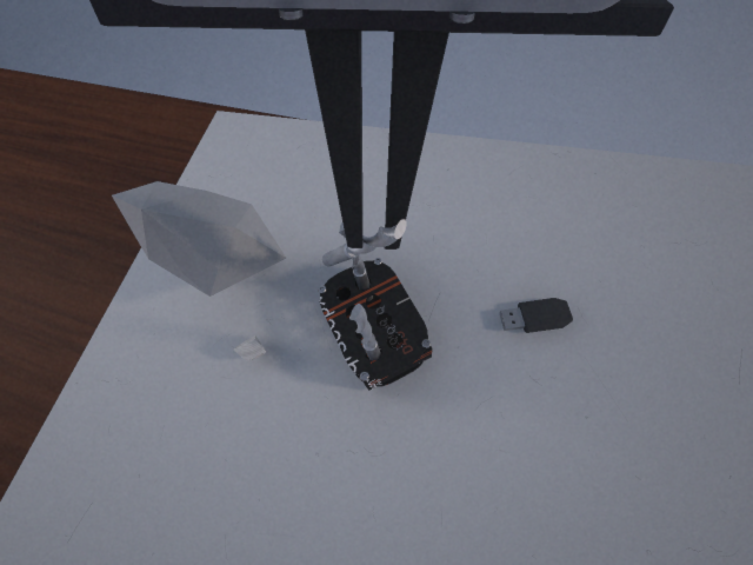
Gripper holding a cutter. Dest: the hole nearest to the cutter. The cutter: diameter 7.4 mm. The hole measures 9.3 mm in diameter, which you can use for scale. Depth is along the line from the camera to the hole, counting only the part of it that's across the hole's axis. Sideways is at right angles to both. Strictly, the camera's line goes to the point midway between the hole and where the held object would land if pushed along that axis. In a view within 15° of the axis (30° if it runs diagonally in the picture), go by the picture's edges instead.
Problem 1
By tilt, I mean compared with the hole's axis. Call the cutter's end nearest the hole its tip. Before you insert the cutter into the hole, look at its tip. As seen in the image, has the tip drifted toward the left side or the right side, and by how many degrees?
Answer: The left side, 17 degrees
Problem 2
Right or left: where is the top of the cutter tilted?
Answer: right
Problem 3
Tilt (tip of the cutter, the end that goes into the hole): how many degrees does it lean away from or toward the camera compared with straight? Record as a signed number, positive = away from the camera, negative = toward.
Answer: 31°
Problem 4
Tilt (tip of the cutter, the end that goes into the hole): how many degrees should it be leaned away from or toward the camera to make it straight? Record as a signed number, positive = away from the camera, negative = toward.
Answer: -31°
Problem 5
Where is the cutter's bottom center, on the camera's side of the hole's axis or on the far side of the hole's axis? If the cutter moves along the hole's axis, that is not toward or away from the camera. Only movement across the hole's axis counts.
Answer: Far side
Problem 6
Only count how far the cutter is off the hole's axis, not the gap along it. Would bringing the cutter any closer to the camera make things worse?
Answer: No
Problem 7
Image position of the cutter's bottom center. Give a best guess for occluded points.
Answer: (328, 259)
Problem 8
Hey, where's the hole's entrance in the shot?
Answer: (343, 293)
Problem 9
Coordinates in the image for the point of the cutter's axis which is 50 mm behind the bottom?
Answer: (361, 245)
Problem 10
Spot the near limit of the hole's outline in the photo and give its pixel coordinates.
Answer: (346, 299)
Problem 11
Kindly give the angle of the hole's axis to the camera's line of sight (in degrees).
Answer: 25°
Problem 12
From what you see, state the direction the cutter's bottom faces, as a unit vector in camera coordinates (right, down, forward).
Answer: [-0.37, 0.08, 0.93]
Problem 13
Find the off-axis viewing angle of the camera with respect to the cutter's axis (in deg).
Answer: 17°
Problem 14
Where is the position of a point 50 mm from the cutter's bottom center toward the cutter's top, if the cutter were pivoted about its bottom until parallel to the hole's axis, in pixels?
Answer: (303, 203)
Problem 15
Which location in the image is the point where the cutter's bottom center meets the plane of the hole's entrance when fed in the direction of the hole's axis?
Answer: (340, 286)
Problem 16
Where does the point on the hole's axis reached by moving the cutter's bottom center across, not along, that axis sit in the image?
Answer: (331, 266)
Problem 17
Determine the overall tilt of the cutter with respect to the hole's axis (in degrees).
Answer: 35°
